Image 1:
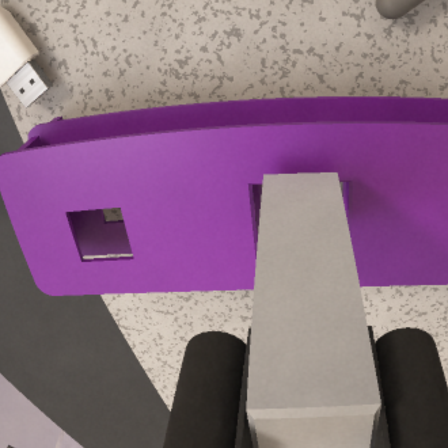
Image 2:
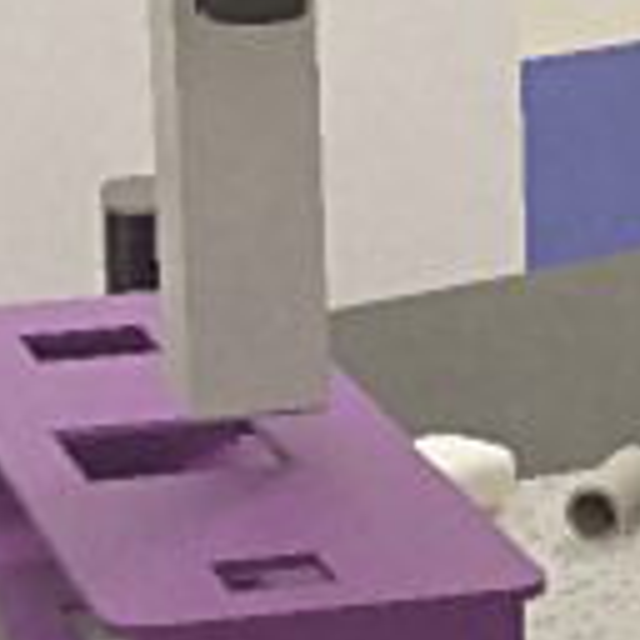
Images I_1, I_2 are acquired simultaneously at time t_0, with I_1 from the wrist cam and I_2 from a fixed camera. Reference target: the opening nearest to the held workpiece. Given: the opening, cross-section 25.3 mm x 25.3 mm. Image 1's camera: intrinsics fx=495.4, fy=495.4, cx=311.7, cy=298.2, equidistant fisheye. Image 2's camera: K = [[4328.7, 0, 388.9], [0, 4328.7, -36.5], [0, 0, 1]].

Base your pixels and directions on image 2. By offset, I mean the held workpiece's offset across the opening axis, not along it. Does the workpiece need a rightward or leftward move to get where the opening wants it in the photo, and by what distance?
Leftward, 9.6 mm
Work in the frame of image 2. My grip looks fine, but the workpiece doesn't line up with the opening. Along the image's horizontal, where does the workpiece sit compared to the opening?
To the right of it.
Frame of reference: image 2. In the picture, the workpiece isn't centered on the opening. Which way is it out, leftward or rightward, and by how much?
Rightward, 9.6 mm
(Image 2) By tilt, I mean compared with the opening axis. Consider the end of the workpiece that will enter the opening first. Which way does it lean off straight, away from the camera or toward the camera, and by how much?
Away from the camera, 2°
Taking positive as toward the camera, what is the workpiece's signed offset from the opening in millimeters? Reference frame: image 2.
-1.8 mm
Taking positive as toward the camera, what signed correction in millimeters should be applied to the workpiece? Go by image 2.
+1.8 mm
